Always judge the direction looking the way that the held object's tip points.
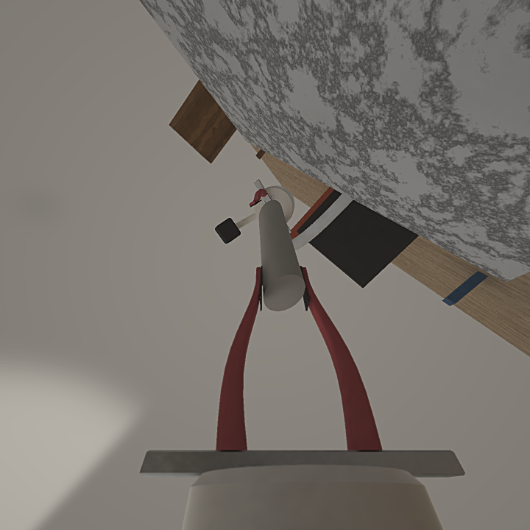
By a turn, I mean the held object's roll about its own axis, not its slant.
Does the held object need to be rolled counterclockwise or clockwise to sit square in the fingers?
counterclockwise
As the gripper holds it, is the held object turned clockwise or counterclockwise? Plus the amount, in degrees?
clockwise, 20 degrees
